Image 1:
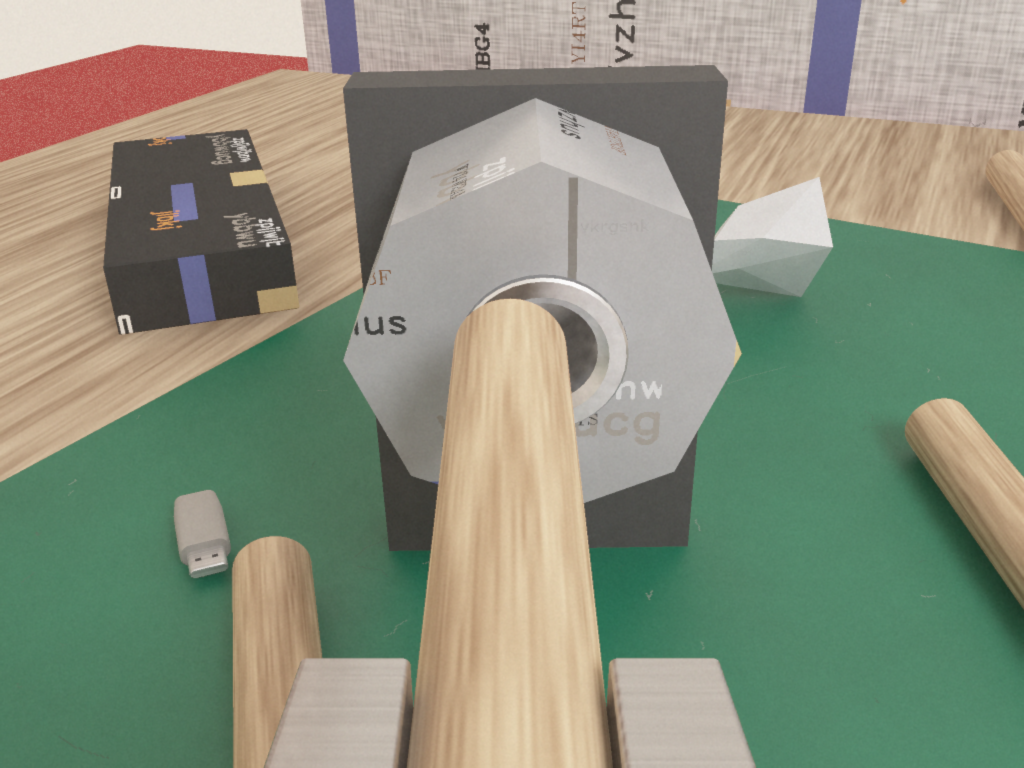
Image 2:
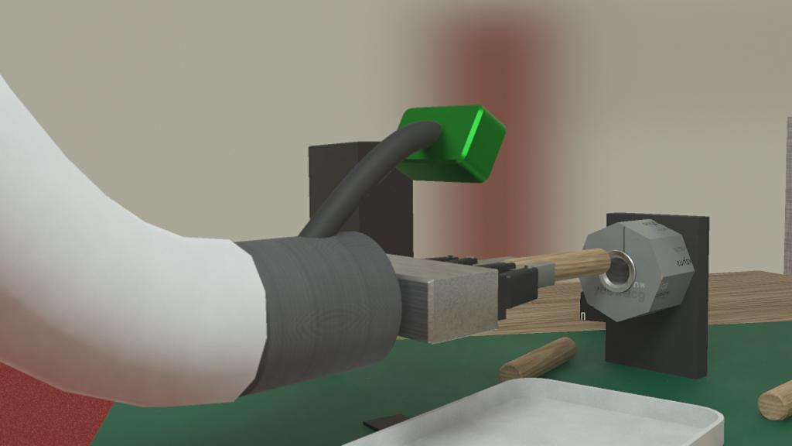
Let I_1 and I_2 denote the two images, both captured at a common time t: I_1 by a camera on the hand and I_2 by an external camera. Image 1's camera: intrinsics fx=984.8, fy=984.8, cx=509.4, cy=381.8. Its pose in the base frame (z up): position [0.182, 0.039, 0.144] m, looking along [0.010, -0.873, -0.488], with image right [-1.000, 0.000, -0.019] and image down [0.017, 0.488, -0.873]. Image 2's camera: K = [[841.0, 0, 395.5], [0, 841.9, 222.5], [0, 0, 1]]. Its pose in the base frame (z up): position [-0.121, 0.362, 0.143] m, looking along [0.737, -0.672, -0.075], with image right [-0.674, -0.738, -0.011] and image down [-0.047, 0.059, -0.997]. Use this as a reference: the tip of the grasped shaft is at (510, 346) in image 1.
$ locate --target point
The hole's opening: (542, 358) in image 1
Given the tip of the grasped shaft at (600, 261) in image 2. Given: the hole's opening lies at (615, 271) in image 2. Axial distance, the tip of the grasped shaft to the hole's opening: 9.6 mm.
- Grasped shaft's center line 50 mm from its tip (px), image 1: (510, 564)
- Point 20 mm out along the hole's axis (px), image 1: (546, 424)
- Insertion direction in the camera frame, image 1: [0.00, -0.49, 0.87]
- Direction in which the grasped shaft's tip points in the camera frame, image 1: [0.00, -0.48, 0.88]
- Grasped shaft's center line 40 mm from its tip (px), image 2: (562, 266)
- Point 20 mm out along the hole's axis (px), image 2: (597, 274)
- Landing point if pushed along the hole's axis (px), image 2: (609, 259)
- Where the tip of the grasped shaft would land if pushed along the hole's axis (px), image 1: (510, 318)
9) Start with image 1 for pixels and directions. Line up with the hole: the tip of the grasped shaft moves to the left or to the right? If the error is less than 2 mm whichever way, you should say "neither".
Right
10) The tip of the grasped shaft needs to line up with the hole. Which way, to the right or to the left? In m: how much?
Right, 0.0049 m
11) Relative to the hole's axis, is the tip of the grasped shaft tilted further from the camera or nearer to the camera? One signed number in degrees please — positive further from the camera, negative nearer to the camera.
1
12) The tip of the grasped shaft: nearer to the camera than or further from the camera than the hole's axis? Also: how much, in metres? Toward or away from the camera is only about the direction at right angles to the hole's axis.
Nearer, 0.0073 m
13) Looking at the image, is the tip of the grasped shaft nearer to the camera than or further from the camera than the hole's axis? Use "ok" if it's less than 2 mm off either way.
Nearer
